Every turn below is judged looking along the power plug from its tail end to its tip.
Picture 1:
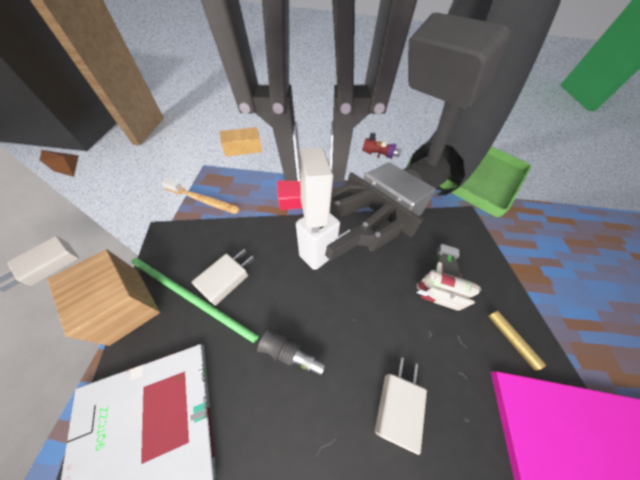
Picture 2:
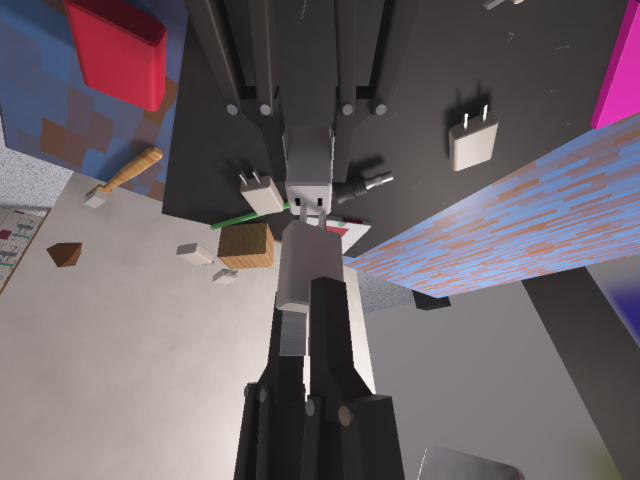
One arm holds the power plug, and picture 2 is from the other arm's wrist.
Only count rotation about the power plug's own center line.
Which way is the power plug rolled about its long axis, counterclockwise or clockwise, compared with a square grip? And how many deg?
12° counterclockwise
